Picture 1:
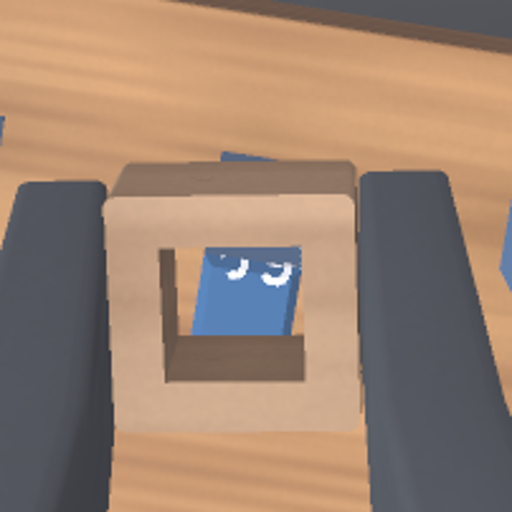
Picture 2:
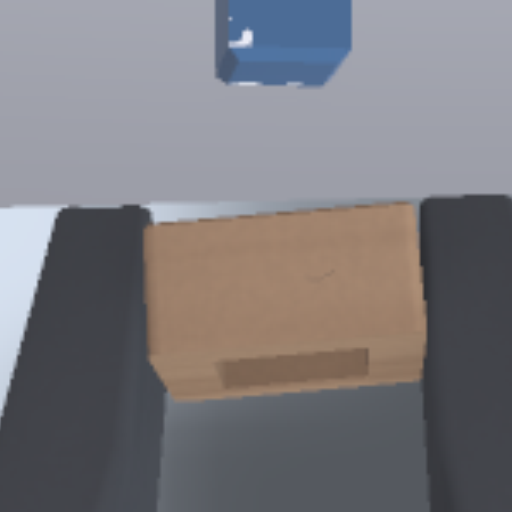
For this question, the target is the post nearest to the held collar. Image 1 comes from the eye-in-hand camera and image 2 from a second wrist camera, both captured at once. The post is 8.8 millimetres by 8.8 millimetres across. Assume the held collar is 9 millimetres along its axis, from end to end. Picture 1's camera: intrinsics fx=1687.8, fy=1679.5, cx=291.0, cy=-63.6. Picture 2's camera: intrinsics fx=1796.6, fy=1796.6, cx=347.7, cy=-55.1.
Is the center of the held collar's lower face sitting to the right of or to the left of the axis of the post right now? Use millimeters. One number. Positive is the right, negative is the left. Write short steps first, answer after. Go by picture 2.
Leading end at (284, 245), post at (281, 74)
Gap along the axis ≈ 11.4 mm
Pushed straight on, it lands at (283, 95)
Its miss has a component of 1.1 px to the right
Scale that way ≈ 13.4 px/mm
Offset = 1.1 / 13.4 = 0.1 mm
Answer: 0.1
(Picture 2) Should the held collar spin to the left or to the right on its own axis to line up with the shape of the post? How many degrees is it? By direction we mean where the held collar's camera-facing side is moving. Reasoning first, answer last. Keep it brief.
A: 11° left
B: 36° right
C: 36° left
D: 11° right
Across its leading end, its midline runs from (156, 256) to (412, 233)
Matched to the post, that would run from (156, 250) to (409, 240)
So it's rolled about 11° to the left
Answer: D
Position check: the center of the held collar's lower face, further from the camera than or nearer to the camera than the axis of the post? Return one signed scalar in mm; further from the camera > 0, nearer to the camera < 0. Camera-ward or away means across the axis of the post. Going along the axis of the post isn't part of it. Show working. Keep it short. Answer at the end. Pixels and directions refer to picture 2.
Picture 2: leading end at (284, 245), post at (281, 74)
Picture 1: leading end at (242, 272), post at (245, 311)
Let g be the gap along the axis, d the offset away from picture 2's camera, and s the offset to the right in picture 2
s ≈ 0.1 mm
In picture 2 it looks 12.7 mm out along the axis: 0.97 g + 0.24 d = 12.7
In picture 1 it looks -3.1 mm out along the axis: 0.28 g - 0.96 d + 0.05 s = -3.1
Solving: g = 11.5 mm, d = 6.6 mm
Answer: 6.6
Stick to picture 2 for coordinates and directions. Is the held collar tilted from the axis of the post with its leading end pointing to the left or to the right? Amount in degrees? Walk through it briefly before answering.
Leading end at (284, 245)
10 mm back along its center line: (294, 380)
If it were straight, that would be at (286, 382)
The difference has a component of 8.3 px to the right
At about 13.8 px/mm, that's 8.3 / 13.8 = 0.6 mm
Its tail end leans asin(0.6 / 10) = 3° that way, so its leading end points to the left
Answer: Left, 3°
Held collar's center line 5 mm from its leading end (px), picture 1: (237, 295)
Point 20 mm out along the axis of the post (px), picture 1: (240, 385)
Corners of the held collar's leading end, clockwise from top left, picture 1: (120, 162), (356, 158), (362, 381), (131, 383)
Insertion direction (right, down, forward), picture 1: [-0.01, -0.06, 1.00]
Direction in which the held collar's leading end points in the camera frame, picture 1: [0.05, -0.16, 0.99]
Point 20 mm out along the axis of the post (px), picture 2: (284, 353)
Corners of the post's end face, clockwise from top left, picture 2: (239, 60), (338, 63), (322, 86), (227, 84)
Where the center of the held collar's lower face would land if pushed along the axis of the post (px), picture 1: (245, 238)
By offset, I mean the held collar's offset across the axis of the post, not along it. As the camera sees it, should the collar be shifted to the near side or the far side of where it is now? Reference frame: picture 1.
the far side
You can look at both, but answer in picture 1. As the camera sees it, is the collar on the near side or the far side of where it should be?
the near side
